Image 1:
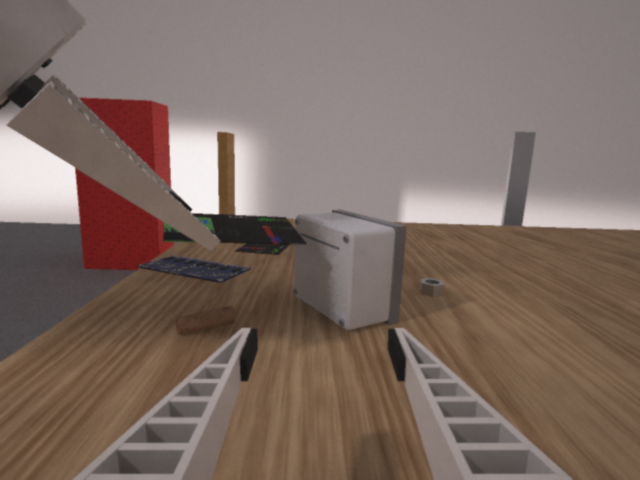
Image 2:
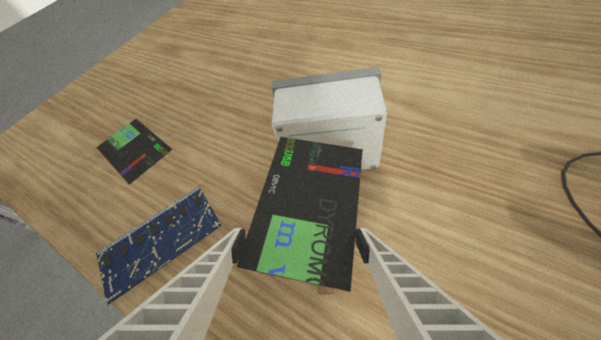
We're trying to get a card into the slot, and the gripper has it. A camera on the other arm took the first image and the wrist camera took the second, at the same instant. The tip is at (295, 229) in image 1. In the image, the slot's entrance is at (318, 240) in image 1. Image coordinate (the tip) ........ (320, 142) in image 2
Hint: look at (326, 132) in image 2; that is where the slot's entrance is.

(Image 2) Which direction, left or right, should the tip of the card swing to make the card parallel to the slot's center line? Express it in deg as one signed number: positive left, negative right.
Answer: 11
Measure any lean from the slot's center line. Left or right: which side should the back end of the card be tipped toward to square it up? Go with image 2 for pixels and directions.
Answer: Right
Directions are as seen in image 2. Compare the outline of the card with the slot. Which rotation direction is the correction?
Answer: Counterclockwise
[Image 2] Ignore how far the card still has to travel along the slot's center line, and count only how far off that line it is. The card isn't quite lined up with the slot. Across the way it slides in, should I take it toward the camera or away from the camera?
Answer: away
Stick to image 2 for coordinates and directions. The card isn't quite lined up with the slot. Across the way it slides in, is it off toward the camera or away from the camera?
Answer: toward
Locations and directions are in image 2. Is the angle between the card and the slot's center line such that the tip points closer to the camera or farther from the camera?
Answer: Farther
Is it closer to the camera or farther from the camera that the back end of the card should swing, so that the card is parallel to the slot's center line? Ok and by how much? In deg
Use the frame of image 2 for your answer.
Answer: 3 deg farther
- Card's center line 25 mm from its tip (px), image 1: (260, 228)
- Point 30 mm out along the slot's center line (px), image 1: (280, 244)
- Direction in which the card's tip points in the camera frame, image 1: [0.93, 0.02, 0.37]
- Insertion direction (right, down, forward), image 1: [0.85, -0.08, 0.52]
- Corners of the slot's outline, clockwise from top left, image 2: (288, 135), (365, 127), (365, 128), (289, 136)
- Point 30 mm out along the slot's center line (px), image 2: (328, 166)
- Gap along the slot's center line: 16.7 mm
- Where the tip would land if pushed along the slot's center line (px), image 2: (320, 124)
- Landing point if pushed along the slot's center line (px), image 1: (316, 228)
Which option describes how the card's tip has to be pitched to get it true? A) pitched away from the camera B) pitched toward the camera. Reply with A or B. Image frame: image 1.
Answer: A
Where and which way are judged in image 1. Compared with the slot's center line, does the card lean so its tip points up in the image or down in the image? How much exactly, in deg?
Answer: 6 deg down
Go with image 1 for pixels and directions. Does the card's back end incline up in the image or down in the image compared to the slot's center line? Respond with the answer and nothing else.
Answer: Up
